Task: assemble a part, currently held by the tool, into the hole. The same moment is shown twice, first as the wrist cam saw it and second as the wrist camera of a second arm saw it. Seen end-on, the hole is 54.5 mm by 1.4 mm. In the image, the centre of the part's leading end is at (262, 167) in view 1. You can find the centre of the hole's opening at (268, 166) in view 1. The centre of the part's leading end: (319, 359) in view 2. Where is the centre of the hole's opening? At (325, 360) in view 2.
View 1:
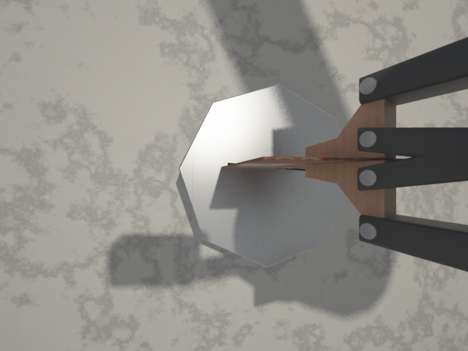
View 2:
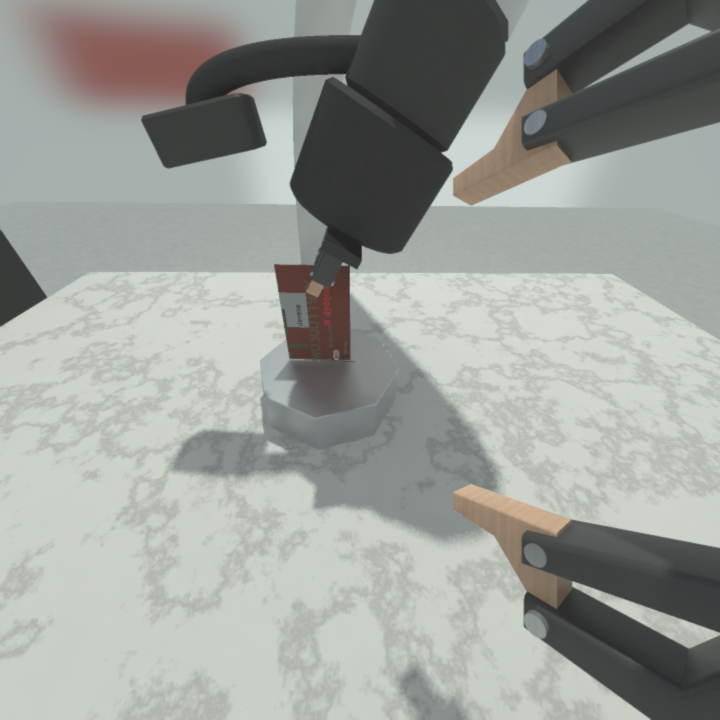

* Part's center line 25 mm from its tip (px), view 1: (276, 166)
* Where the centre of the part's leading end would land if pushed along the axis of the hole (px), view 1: (261, 167)
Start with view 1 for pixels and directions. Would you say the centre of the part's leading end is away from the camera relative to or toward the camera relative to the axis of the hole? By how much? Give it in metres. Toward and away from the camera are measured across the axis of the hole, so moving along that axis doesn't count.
0.0044 m toward
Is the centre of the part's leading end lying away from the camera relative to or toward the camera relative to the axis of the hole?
Toward
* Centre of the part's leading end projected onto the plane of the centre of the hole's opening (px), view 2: (320, 360)
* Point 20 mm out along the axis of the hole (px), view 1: (279, 165)
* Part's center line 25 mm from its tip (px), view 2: (317, 336)
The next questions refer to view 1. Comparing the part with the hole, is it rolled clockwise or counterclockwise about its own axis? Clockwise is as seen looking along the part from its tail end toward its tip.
Counterclockwise
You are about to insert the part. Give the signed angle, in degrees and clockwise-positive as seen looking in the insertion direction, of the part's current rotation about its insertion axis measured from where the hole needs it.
-4°
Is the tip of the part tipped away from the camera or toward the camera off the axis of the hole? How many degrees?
0°
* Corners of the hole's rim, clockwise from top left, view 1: (229, 162), (304, 168), (304, 170), (229, 164)
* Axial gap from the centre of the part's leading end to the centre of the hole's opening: 0.0011 m
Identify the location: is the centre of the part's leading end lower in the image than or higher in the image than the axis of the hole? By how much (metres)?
0.0001 m lower
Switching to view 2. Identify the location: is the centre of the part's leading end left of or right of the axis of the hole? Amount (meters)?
0.0044 m left
